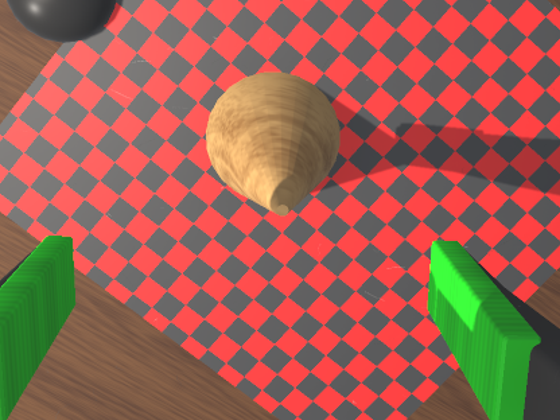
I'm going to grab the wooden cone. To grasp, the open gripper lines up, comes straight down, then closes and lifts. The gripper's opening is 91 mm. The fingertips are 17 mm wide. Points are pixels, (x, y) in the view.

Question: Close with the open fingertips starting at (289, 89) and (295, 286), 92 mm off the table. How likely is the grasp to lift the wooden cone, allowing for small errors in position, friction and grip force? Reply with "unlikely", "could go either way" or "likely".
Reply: likely
